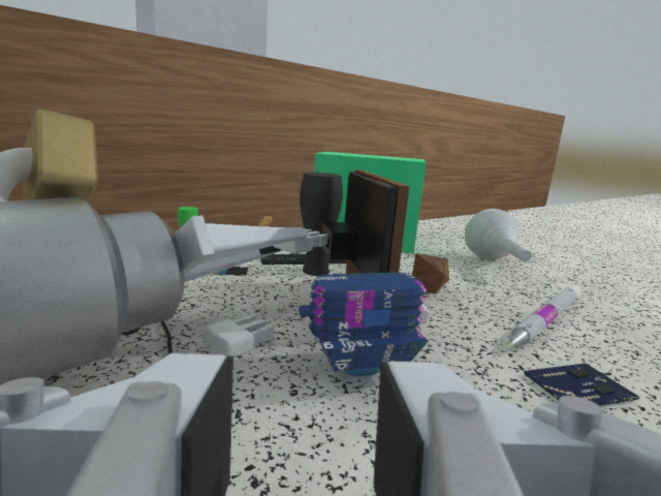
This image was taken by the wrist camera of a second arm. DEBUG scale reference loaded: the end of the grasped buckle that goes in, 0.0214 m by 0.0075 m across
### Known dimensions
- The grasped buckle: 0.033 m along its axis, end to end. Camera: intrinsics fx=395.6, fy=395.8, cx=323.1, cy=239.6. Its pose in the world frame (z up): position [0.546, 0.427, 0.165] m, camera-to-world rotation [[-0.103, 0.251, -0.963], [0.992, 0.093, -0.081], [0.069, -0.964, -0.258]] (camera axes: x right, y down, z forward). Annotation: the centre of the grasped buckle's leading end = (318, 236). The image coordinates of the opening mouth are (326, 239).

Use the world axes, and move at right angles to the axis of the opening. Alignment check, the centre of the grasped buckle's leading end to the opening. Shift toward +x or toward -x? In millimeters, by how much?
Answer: Unclear from this view: somewhere between 4 mm -x and 7 mm +x. A closer look or another angle would help.
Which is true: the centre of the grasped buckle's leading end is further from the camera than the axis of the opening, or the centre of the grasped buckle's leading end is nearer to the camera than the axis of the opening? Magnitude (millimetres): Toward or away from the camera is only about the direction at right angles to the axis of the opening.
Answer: Can't tell exactly from this view: probably between 11 mm nearer and 4 mm further. A closer look or another angle would help.
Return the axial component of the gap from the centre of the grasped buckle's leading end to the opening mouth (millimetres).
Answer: 6
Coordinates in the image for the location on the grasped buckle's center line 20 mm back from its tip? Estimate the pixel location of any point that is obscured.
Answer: (297, 240)
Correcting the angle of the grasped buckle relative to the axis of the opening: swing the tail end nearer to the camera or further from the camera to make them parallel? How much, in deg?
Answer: 33° further
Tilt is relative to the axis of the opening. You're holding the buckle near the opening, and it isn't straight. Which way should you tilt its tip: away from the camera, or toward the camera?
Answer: toward
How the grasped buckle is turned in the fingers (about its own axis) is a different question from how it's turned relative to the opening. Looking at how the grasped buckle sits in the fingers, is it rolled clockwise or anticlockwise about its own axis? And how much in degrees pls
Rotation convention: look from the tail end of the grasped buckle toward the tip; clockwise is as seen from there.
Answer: 32° clockwise
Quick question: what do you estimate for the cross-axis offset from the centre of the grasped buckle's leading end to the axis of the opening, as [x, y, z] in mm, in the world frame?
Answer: [2.1, 0.6, -1.7]
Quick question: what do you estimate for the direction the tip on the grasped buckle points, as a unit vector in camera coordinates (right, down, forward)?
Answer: [0.71, -0.14, 0.69]
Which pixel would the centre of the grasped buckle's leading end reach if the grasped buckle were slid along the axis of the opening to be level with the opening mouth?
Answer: (325, 236)
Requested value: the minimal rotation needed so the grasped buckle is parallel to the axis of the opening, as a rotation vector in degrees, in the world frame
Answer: [0, 0, -34]
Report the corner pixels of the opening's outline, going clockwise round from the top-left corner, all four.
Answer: (323, 230), (329, 238), (328, 250), (322, 241)
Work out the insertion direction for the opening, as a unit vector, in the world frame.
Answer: [-0.29, 0.96, 0.00]
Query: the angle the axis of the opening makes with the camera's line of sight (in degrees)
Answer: 78
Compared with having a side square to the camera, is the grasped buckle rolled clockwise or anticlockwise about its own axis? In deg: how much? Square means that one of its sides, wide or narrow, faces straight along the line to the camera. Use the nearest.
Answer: 19° clockwise
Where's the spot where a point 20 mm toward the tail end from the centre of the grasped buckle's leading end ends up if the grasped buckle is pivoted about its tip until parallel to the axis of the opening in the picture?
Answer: (290, 236)
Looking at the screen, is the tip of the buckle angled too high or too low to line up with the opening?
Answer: Too high
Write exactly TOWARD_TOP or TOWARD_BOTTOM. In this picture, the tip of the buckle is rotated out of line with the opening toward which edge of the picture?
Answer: TOWARD_TOP
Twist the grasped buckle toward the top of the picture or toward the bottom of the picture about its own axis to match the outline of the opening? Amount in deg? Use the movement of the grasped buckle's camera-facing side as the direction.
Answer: 1° down
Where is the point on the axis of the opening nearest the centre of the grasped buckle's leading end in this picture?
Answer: (318, 239)
